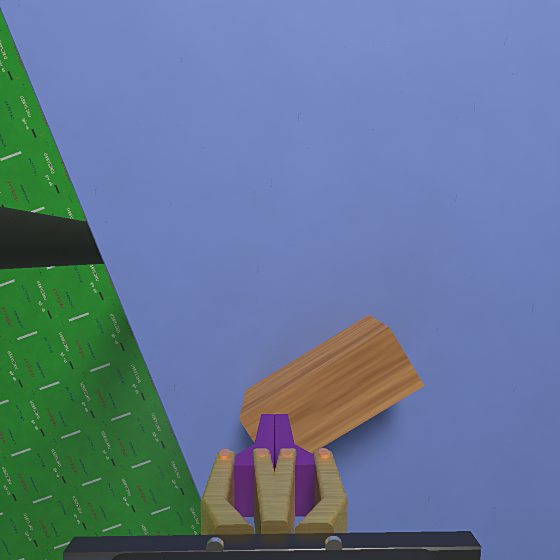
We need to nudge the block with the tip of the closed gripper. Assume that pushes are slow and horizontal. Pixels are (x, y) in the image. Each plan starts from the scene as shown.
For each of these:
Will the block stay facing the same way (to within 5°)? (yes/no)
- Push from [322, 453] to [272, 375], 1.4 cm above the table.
no
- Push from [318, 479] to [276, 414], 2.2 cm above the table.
no
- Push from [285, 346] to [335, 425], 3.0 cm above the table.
no
